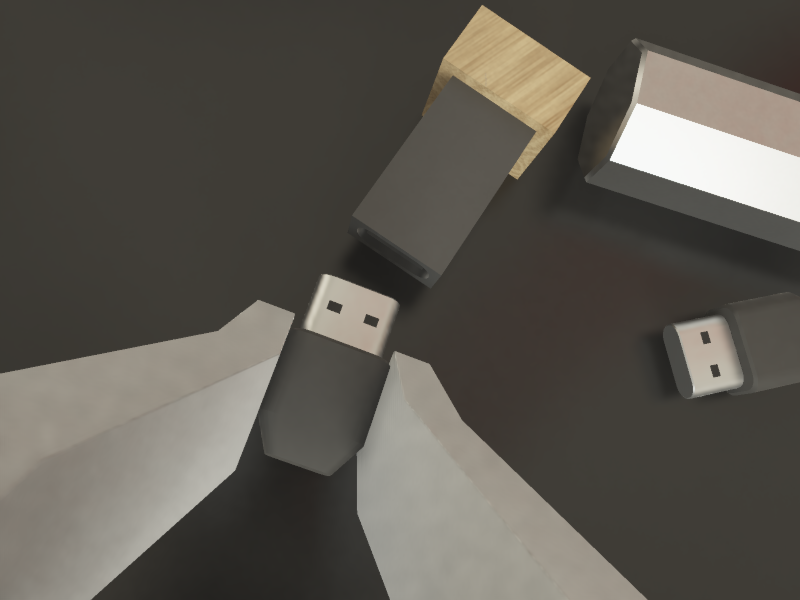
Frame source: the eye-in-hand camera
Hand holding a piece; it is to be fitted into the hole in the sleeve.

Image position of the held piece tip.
x=359, y=290

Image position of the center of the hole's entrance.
x=392, y=253

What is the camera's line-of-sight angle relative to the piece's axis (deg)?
73°

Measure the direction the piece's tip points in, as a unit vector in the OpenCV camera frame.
[0.31, -0.90, 0.31]

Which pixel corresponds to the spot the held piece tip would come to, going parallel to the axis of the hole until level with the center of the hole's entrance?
x=388, y=249

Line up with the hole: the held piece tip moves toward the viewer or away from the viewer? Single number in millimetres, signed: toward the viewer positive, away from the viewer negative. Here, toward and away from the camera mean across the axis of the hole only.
-0.8

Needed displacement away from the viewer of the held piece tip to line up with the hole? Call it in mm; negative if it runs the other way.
0.8

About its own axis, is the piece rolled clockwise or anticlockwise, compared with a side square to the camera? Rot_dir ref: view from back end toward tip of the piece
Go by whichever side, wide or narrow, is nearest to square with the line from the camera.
Clockwise

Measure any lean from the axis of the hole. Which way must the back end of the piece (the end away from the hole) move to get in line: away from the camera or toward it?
Away from the camera

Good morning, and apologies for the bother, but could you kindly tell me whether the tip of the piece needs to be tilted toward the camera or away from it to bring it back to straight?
Toward

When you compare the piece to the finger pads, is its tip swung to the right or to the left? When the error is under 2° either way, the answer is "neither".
neither

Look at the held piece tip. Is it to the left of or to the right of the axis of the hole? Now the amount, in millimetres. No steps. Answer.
Left, 1.0 mm

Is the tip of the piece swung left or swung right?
It's swung left.
